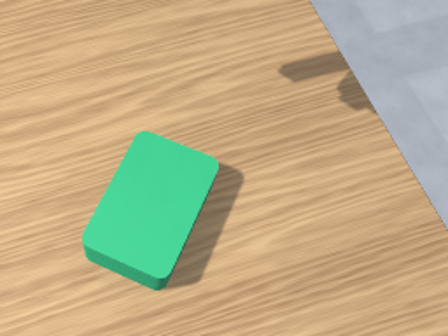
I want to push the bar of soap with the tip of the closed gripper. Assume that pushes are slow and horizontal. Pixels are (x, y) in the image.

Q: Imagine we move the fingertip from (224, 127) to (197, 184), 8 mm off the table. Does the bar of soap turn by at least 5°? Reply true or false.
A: true
